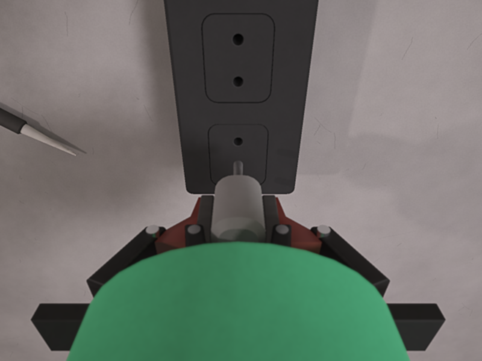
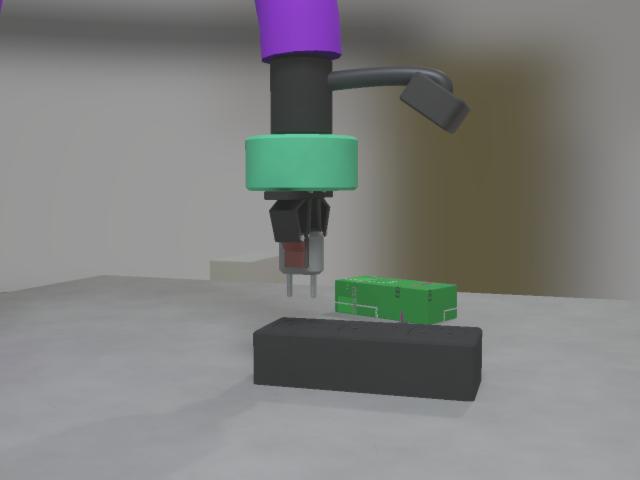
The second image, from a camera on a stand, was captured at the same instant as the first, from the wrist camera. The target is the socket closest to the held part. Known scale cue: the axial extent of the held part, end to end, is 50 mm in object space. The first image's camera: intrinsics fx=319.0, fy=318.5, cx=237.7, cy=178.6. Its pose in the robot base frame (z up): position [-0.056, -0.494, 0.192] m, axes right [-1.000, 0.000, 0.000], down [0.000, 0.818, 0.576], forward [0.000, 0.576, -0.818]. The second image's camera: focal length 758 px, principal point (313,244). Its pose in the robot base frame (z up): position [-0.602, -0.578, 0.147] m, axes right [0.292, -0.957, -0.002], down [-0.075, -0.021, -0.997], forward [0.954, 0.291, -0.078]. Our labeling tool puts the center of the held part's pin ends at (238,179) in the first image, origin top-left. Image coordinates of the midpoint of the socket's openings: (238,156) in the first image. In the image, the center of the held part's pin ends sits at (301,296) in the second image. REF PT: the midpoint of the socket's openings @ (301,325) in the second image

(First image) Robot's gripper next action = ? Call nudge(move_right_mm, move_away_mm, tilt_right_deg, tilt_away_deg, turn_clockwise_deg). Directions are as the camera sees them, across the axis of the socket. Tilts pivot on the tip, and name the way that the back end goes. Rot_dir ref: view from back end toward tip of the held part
nudge(0.0, 0.0, 0, 0, 0)
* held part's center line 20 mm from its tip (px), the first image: (238,205)
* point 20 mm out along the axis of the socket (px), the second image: (301,299)
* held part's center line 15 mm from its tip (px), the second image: (301,277)
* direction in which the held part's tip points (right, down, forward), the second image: [0.00, 1.00, 0.08]
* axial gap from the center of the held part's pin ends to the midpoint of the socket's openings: 22 mm
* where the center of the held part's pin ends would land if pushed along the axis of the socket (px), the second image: (301,325)
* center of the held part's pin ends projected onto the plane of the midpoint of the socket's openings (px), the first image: (238,157)
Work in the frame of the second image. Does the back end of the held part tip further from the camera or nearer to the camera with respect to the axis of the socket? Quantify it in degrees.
0°
